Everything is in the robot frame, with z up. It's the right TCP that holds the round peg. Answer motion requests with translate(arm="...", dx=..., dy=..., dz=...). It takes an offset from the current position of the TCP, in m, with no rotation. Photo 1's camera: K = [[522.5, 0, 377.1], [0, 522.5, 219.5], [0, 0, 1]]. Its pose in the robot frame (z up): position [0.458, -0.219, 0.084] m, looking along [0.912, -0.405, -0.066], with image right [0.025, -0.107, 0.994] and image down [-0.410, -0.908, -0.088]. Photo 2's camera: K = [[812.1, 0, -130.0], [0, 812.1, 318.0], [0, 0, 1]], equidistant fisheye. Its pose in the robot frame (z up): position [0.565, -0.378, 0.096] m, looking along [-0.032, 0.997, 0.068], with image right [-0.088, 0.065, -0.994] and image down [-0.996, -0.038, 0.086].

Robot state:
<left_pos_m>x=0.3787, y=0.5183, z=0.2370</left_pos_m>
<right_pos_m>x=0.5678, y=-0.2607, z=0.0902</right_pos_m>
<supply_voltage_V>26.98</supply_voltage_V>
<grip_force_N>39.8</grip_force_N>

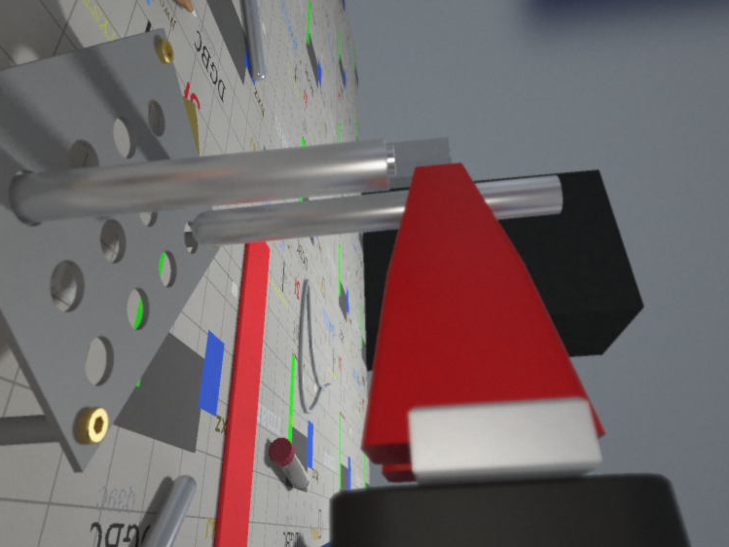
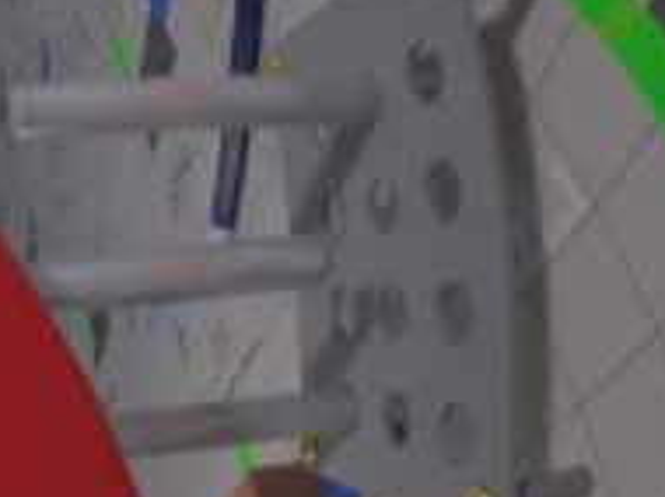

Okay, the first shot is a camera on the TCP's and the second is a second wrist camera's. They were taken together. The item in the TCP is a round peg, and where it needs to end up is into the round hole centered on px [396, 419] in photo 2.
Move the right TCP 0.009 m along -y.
translate(arm="right", dx=0.0000, dy=-0.0090, dz=0.0000)

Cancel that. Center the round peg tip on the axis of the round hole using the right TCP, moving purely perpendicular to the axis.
translate(arm="right", dx=-0.0265, dy=0.0027, dz=0.0000)
